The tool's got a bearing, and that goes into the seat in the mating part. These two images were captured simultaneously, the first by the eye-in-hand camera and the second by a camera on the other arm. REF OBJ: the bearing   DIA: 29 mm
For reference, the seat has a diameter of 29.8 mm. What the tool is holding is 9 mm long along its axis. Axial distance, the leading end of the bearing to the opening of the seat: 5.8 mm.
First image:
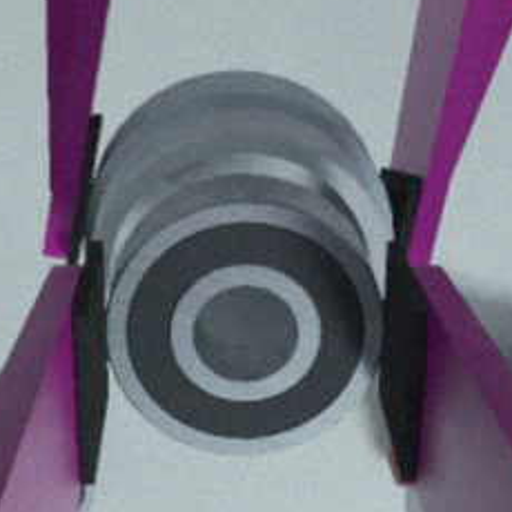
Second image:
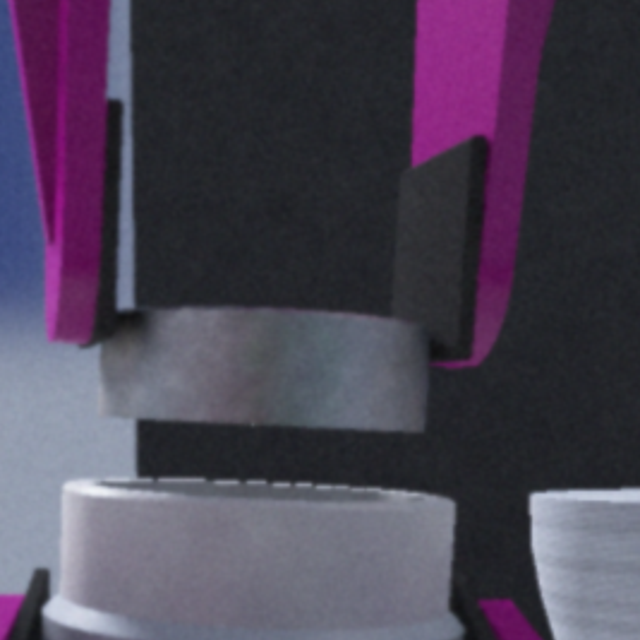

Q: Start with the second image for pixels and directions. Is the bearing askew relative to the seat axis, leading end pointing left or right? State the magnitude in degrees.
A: 0°
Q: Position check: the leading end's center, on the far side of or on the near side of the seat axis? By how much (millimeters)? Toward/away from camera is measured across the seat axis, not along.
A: 0 mm
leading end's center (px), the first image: [243, 300]
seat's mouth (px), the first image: [241, 279]
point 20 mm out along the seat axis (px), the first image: [246, 356]
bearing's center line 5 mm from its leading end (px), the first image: [244, 318]
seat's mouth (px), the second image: [258, 490]
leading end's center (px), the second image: [260, 424]
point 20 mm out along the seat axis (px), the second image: [269, 261]
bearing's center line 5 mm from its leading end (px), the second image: [263, 367]
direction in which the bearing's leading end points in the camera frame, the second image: [-0.05, 0.99, 0.13]
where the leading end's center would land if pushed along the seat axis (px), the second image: [257, 490]
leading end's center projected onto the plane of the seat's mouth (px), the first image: [241, 279]
